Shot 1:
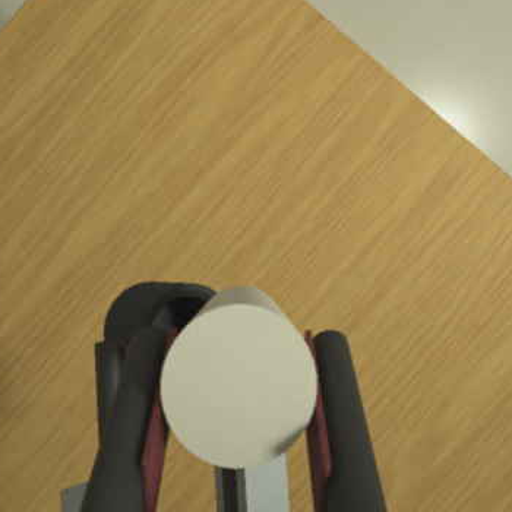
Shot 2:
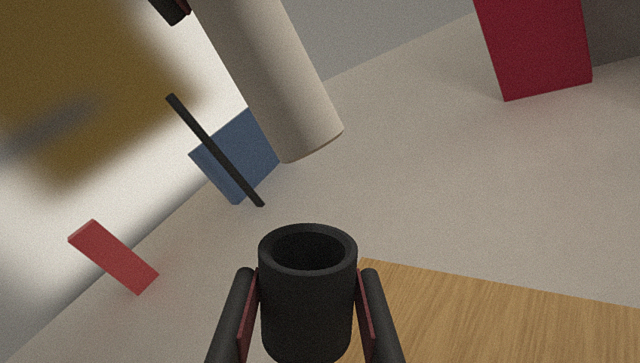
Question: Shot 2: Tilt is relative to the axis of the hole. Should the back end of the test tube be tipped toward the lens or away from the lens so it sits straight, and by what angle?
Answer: Toward the lens, 3°
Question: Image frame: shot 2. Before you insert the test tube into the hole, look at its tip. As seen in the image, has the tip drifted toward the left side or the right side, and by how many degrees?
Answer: The right side, 30 degrees
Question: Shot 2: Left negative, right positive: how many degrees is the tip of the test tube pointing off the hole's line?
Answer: 30°
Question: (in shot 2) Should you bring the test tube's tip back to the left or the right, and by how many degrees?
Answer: The left, 30°
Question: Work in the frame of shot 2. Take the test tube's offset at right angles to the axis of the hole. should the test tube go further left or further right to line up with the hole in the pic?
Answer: further left
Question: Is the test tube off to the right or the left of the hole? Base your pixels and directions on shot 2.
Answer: It's off to the right.
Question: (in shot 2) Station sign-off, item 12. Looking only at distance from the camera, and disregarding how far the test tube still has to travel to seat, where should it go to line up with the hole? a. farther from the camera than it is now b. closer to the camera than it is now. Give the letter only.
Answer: b
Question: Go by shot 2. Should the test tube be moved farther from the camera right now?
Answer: No
